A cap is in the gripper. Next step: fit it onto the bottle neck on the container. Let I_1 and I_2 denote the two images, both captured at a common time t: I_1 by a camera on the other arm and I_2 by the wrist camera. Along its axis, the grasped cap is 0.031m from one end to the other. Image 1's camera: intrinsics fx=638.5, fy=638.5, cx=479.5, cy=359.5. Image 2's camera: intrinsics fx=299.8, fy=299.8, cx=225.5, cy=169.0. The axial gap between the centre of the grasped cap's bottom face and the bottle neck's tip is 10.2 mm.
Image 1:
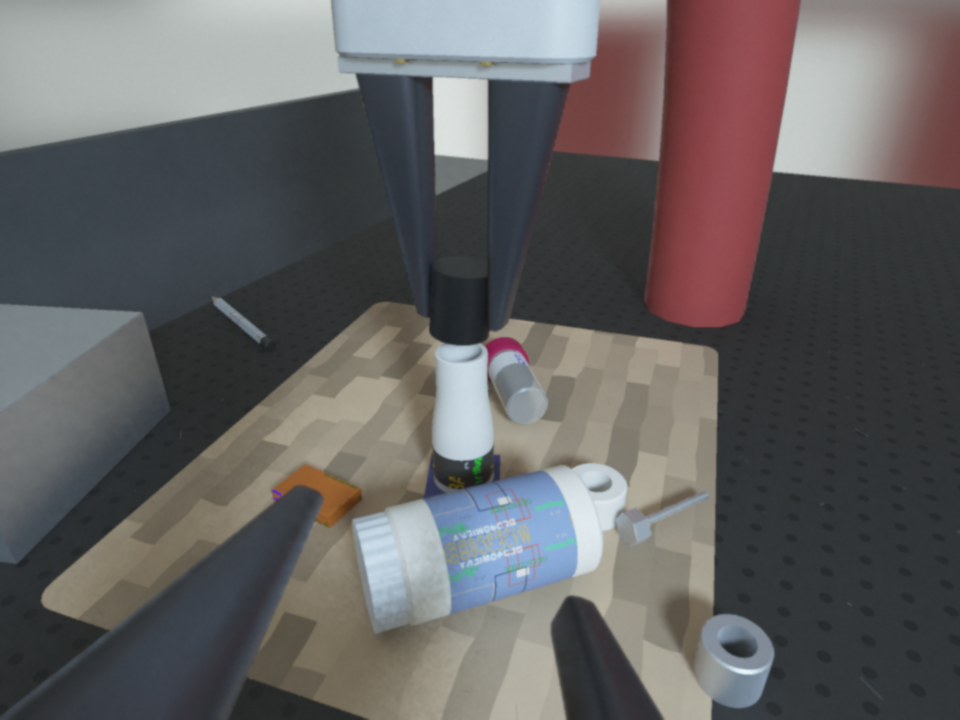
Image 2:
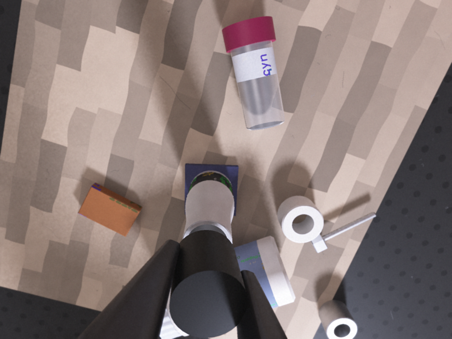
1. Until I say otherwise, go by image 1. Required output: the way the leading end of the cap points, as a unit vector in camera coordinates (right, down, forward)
[-0.09, 0.88, 0.47]

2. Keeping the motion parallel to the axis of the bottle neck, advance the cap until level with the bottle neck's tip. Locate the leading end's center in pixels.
[459, 352]

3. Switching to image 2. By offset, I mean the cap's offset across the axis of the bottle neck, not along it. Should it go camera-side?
Yes.

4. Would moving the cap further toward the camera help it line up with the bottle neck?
Yes

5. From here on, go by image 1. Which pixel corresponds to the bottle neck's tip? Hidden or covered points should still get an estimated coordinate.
[461, 351]

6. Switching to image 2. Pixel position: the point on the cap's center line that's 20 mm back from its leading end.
[207, 285]

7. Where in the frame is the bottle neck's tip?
[207, 243]

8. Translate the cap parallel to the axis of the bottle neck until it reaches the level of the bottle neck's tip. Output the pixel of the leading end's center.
[205, 245]

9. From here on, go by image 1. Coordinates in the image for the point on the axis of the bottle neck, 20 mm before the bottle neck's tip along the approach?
[460, 311]

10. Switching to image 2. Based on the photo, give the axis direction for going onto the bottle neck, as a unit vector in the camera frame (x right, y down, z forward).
[-0.02, -0.27, 0.96]

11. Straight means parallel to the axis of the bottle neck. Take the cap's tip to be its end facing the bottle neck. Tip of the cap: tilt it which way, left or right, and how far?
5° to the right

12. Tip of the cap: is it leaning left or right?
Left.

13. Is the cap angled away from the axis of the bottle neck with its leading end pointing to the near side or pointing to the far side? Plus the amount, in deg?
2 degrees to the far side

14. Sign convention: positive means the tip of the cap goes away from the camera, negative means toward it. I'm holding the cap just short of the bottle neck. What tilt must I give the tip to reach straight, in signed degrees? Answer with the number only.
-2

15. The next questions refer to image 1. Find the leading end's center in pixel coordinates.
[459, 332]

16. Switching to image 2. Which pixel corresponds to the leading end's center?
[205, 257]
